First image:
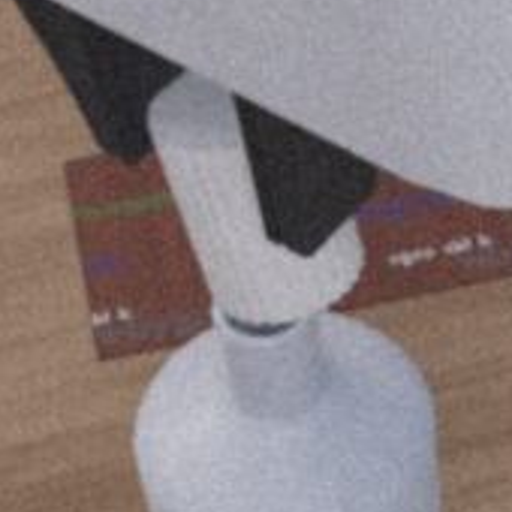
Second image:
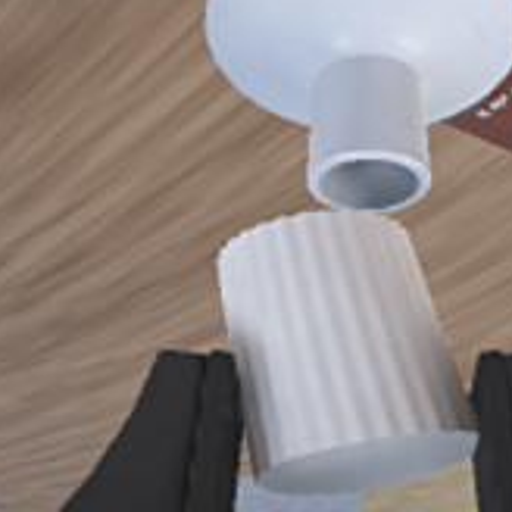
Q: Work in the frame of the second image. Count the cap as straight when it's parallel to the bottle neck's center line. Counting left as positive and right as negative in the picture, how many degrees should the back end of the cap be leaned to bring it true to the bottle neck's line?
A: 12°
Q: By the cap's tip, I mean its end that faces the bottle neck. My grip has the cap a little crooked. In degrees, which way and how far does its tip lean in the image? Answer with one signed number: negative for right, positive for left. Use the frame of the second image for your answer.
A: 12°
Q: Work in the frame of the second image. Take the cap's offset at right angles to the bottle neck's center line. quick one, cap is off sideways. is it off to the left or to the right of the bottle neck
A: to the left
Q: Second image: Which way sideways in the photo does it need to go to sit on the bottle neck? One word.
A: right
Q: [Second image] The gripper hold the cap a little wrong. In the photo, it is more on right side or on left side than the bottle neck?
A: Left side
